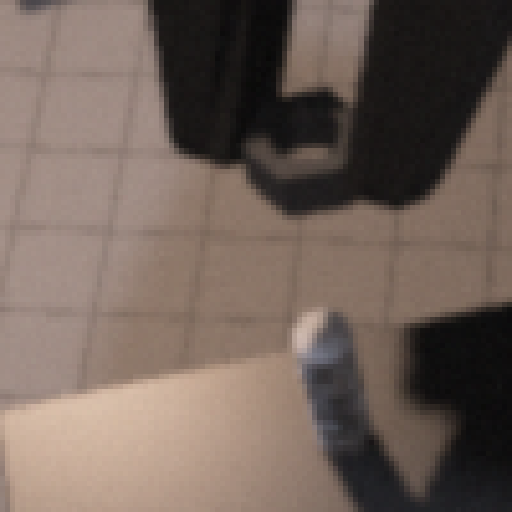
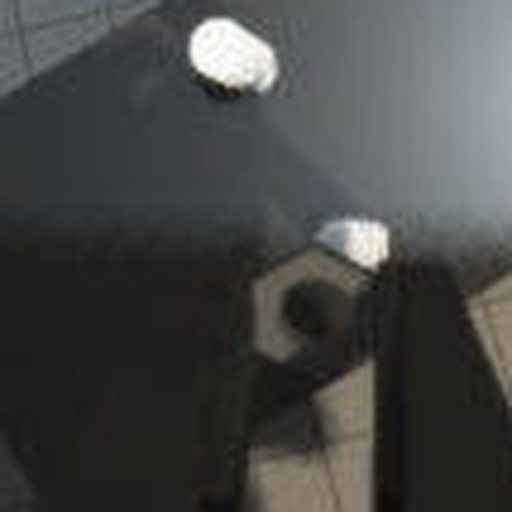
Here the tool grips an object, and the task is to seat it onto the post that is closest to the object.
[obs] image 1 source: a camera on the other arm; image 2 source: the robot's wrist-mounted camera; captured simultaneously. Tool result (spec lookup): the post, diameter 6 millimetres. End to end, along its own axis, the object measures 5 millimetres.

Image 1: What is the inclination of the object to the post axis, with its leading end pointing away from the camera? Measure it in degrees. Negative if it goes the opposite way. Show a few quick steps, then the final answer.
Leading end at (311, 174)
10 mm back along its center line: (297, 90)
If it were straight, that would be at (296, 103)
The difference has a component of 14.0 px away from the camera
At about 9.95 px/mm, that's 14.0 / 9.95 = 1.4 mm
Its rear end leans asin(1.4 / 10) = 8° that way, so its leading end points towards the camera
=> -8
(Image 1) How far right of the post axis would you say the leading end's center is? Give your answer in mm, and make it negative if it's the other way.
2.2
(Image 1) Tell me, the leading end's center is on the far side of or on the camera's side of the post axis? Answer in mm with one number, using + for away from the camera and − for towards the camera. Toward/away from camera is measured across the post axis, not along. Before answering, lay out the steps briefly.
Leading end at (311, 174), post at (322, 335)
Gap along the axis ≈ 20.8 mm
Pushed straight on, it lands at (337, 299)
Its miss has a component of 32.6 px away from the camera
Scale that way ≈ 9.01 px/mm
Offset = 32.6 / 9.01 = 3.6 mm
=> 3.6
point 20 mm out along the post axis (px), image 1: (295, 218)
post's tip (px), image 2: (343, 248)
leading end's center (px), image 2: (319, 303)
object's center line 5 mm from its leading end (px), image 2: (315, 314)
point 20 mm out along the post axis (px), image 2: (319, 253)
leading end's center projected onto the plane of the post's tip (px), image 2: (343, 291)
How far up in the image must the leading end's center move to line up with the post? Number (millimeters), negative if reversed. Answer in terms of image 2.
4.2
